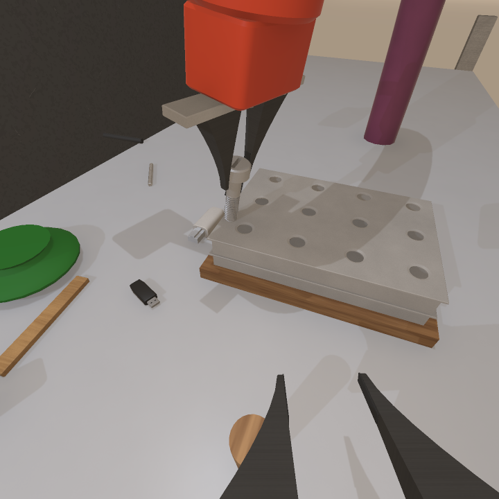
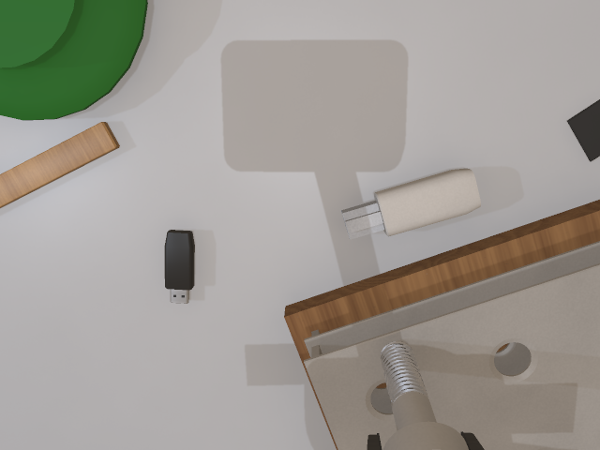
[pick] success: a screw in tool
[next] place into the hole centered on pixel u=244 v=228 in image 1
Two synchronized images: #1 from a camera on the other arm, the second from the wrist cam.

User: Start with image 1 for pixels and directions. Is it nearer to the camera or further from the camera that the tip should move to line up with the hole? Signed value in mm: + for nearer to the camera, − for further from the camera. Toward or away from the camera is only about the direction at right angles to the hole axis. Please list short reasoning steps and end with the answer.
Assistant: Image 1: tip at [230, 217], hole at [244, 228]
Image 2: tip at [396, 354], hole at [389, 399]
Let g be the gap along the axis, d the offset away from image 1's camera, and s the offset to the right in image 1
s ≈ -12.5 mm
In image 1 it looks 9.0 mm out along the axis: 0.78 g + 0.62 d + 0.02 s = 9.0
In image 2 it looks 7.1 mm across the axis (right is positive): 0.9 d + 0.43 s = 7.1
Solving: g = 0.8 mm, d = 13.9 mm
=> 13.9

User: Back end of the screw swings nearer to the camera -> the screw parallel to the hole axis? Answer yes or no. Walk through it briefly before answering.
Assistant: If it were straight, the screw would be seen about 54° from end-on
It's seen about 48° from end-on
Its back end leans 54 - 48 = 6° nearer to the camera, so its tip points further from the camera
=> No

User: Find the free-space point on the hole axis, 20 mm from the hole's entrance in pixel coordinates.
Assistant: [245, 208]

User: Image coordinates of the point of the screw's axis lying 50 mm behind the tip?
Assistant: [235, 169]

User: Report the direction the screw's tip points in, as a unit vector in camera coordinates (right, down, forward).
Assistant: [-0.13, 0.66, 0.74]

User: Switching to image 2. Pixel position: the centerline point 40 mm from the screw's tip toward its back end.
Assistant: [420, 440]

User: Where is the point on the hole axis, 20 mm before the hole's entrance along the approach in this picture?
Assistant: [399, 434]

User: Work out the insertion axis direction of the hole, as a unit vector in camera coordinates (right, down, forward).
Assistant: [0.02, -0.21, 0.98]

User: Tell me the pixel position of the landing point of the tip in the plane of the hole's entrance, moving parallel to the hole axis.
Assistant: [396, 353]

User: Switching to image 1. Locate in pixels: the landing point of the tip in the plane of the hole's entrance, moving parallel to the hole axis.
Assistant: [230, 218]

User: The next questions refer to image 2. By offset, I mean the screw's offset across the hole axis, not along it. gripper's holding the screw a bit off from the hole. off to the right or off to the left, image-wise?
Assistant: to the right

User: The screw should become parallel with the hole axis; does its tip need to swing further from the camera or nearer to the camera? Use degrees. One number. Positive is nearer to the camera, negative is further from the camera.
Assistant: -8
